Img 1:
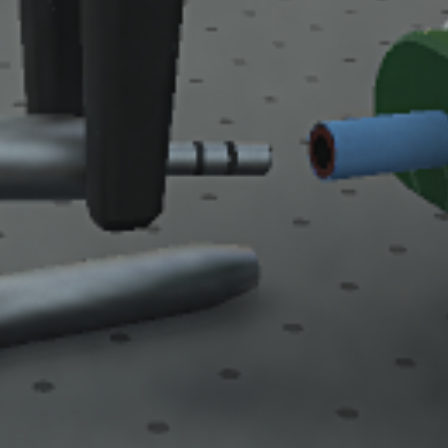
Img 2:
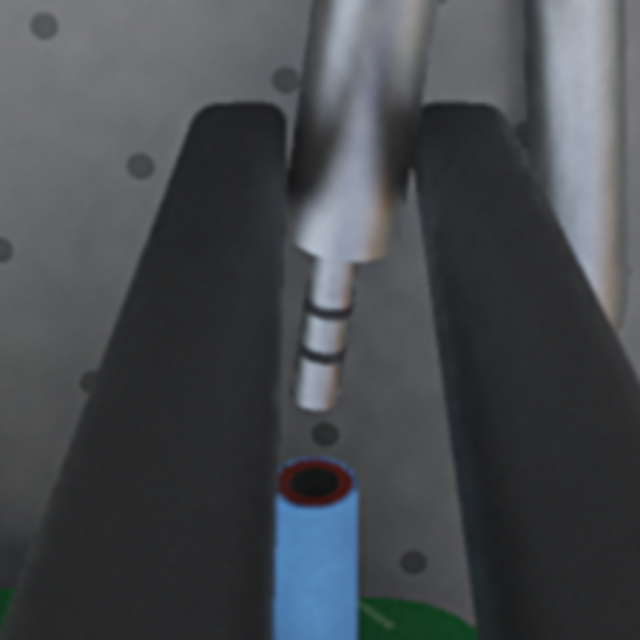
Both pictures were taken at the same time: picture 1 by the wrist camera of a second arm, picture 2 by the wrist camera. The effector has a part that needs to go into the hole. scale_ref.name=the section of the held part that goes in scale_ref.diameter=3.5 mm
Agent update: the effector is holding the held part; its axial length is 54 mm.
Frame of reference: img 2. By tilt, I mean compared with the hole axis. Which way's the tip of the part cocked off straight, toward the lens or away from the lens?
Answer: Away

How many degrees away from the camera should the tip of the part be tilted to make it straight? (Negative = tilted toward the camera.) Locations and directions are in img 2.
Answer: -4°

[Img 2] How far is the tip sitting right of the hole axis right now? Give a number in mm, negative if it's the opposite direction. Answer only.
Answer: -0.1

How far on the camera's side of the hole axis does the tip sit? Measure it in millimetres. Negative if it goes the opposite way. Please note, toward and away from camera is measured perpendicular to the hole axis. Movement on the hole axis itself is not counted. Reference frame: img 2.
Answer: 0.0
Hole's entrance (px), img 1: (322, 152)
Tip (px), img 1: (268, 158)
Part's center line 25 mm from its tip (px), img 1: (36, 158)
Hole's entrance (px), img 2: (314, 482)
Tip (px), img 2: (313, 400)
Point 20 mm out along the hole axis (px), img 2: (314, 227)
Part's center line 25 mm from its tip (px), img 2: (362, 84)
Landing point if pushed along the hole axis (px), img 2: (313, 483)
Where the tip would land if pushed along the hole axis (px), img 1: (322, 152)
